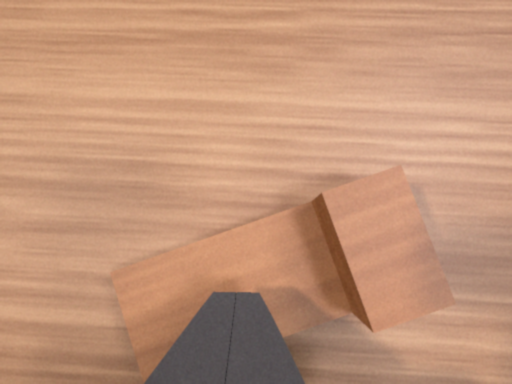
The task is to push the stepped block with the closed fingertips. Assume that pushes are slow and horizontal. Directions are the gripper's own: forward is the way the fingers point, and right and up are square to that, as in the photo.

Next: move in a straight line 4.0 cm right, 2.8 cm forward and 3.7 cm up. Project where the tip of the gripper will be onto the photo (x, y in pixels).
(364, 155)

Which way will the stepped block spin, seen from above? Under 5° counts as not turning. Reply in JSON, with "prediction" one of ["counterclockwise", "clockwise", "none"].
{"prediction": "clockwise"}

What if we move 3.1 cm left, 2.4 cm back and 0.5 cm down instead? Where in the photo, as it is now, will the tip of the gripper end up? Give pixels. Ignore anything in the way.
(118, 378)

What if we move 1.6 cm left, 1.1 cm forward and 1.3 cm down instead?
(193, 304)
